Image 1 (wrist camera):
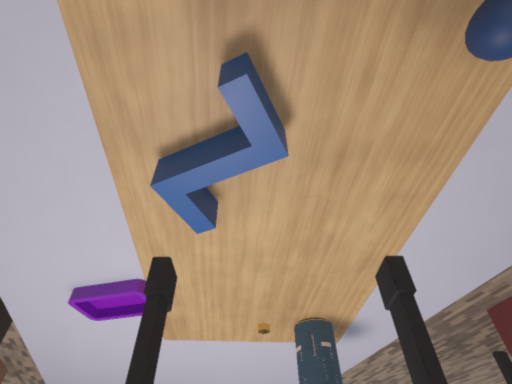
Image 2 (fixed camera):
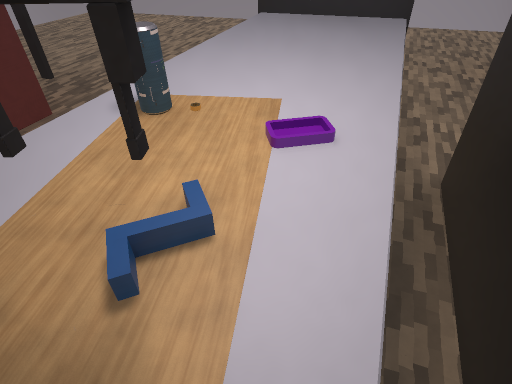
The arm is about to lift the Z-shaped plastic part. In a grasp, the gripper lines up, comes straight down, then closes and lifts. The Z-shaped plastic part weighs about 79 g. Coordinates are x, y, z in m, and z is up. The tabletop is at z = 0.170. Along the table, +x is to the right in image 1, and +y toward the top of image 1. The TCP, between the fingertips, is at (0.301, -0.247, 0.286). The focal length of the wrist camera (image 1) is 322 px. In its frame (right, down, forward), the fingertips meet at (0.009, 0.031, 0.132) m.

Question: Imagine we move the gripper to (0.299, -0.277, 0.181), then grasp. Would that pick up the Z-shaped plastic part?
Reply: No.

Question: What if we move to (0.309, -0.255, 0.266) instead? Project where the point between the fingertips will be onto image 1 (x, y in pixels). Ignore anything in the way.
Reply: (290, 240)

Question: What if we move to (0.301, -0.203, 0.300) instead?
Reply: (287, 224)

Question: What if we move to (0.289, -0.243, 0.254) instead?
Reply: (248, 203)

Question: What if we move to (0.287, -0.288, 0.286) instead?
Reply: (245, 312)
